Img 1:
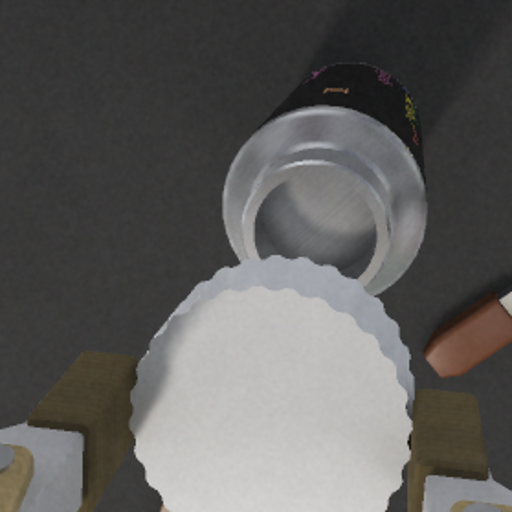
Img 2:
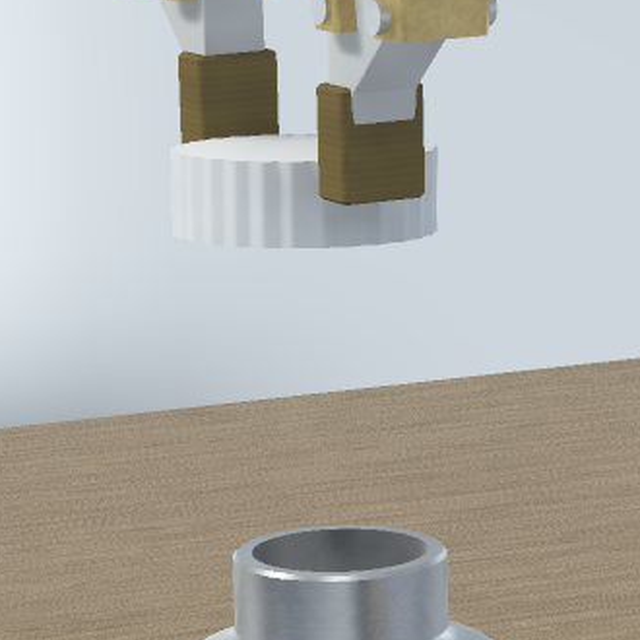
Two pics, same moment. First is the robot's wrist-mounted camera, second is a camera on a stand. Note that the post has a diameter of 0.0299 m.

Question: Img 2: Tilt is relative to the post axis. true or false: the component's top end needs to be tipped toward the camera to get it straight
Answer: true
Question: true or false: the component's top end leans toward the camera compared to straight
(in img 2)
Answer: false
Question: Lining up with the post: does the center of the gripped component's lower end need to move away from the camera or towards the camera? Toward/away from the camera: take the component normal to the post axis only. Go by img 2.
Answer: Away
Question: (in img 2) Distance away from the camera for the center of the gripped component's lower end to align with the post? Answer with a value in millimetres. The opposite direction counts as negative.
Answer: +3.4
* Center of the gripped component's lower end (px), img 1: (284, 379)
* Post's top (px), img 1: (314, 234)
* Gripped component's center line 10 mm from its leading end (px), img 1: (269, 419)
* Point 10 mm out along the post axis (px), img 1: (308, 253)
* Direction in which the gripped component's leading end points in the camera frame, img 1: [0.10, -0.11, 0.99]
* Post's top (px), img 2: (339, 549)
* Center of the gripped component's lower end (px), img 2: (304, 231)
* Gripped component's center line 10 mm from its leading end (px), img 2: (304, 156)
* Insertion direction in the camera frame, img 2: [0.03, 0.96, 0.28]
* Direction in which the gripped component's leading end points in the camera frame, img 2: [0.01, 0.97, 0.24]
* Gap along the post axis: 45.2 mm
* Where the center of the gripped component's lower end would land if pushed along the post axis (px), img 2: (314, 556)
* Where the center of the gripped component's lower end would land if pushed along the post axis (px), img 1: (320, 258)
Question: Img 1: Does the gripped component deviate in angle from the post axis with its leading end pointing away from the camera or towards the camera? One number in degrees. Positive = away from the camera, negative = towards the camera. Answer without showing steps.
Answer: +1.6
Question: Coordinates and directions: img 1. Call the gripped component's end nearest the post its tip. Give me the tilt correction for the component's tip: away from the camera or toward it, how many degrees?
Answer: Toward the camera, 1.6°
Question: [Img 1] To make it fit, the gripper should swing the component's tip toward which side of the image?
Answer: Left
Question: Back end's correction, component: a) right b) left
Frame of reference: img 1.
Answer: a
